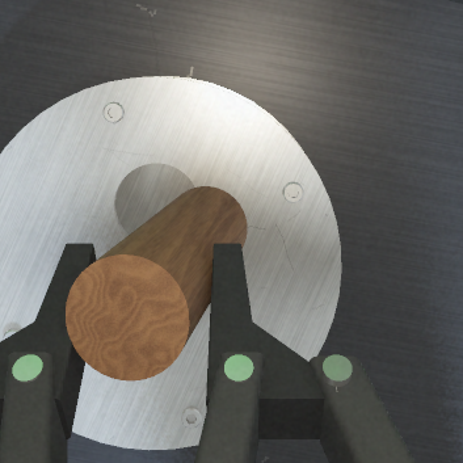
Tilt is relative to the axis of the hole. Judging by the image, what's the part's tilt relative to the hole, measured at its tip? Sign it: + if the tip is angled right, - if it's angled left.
8°
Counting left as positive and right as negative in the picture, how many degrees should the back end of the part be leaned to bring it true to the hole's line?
-8°
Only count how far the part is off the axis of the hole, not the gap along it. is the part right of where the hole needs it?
yes
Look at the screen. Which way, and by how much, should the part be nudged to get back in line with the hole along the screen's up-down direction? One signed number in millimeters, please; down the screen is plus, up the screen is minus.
-5 mm
